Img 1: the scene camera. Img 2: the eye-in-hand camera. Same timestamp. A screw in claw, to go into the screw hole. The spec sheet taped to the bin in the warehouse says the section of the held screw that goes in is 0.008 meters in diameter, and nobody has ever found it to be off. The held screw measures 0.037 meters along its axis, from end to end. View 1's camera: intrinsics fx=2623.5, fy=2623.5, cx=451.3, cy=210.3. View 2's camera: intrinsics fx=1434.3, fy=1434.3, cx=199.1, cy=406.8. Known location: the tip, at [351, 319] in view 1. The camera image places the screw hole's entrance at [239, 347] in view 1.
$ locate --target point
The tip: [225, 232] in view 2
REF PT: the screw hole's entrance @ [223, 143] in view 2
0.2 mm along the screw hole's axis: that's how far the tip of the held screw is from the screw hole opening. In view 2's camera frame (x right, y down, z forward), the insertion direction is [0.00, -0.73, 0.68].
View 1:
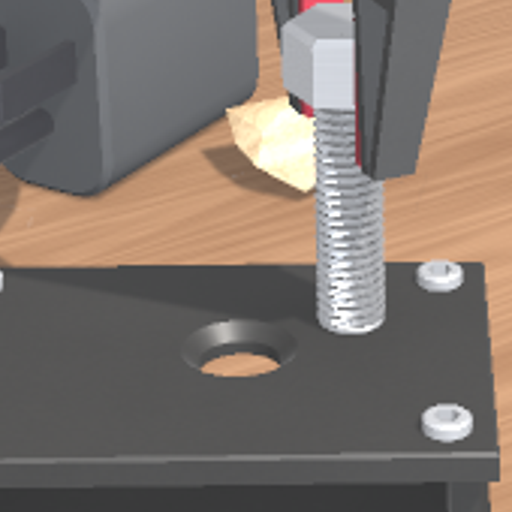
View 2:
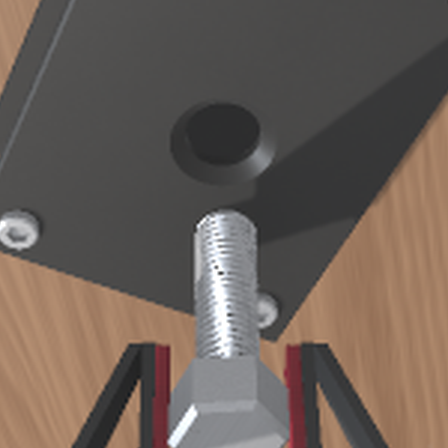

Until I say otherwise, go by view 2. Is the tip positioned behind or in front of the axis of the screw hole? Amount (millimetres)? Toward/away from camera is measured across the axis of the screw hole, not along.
14.2 mm behind
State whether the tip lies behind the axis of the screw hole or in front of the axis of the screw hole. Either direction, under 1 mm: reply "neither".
Behind
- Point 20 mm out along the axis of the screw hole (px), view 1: [233, 188]
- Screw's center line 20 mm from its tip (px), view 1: [348, 162]
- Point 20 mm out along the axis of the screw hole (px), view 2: [225, 248]
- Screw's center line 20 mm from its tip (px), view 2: [227, 338]
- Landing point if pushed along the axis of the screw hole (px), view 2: [225, 231]
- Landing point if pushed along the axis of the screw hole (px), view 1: [351, 320]
